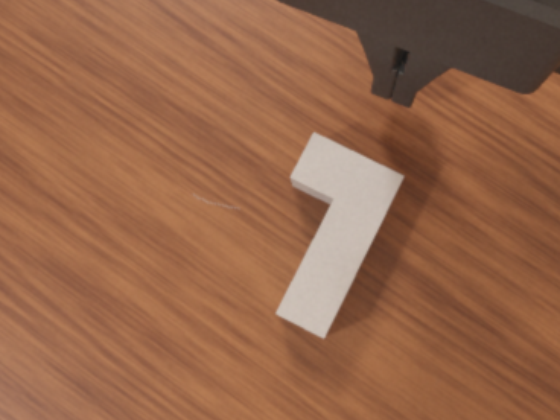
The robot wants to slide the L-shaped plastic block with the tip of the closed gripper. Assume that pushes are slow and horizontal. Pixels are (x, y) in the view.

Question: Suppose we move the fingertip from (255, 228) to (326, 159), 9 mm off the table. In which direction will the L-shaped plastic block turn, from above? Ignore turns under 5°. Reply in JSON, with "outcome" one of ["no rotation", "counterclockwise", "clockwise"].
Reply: {"outcome": "clockwise"}
